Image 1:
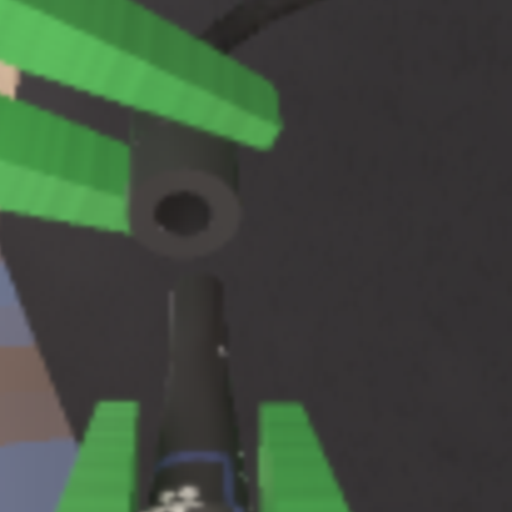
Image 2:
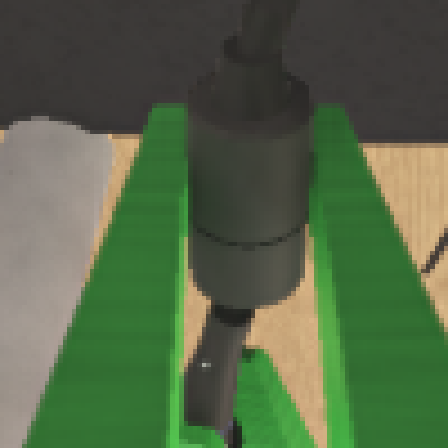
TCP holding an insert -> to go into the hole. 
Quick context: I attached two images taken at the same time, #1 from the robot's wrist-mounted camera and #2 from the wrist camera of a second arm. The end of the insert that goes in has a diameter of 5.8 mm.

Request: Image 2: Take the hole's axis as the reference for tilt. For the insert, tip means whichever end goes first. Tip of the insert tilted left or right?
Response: Right

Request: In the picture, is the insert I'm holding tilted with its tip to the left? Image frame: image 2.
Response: No

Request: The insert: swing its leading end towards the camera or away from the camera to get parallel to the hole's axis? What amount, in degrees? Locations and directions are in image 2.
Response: away, 4 deg

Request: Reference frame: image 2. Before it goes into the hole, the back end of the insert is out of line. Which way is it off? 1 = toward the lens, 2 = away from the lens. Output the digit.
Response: 2

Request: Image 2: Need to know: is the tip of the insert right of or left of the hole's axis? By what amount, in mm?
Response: left, 2 mm

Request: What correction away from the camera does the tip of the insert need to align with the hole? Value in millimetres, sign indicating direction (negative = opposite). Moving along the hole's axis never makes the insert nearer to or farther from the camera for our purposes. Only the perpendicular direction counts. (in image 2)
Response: -2

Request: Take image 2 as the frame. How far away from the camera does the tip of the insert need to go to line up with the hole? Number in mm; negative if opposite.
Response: -2
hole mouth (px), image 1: (183, 215)
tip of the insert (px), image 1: (198, 287)
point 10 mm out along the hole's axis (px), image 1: (184, 272)
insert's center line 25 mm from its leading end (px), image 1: (199, 489)
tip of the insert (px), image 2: (232, 308)
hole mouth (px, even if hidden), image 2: (247, 267)
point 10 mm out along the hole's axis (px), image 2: (245, 324)
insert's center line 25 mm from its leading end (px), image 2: (198, 415)
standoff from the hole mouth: 10 mm
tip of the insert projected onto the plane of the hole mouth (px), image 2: (232, 253)
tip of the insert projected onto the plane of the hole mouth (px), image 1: (196, 231)
